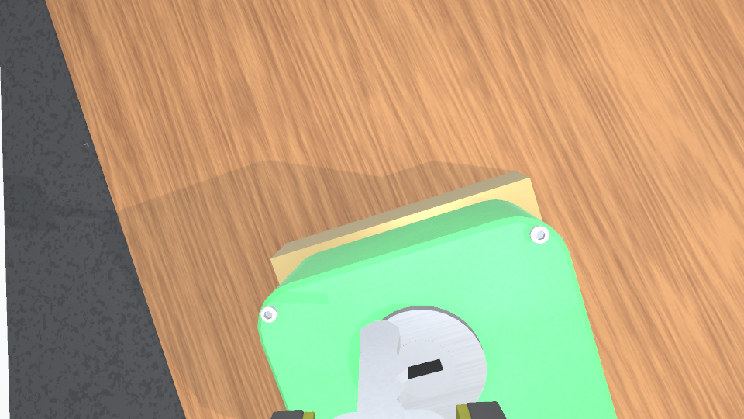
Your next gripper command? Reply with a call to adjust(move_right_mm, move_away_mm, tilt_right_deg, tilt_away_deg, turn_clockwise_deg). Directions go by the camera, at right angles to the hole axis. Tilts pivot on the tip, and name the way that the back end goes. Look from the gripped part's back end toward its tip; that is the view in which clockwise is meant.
adjust(9.9, 13.2, -6, -7, -16)

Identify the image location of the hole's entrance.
(423, 369)

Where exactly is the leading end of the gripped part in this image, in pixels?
(381, 325)

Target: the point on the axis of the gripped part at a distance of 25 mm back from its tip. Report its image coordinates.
(385, 408)

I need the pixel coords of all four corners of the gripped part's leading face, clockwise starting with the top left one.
(374, 320), (386, 320), (387, 330), (375, 331)

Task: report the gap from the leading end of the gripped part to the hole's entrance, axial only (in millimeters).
7.9 mm

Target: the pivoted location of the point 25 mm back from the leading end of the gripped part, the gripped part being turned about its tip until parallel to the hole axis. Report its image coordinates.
(368, 390)
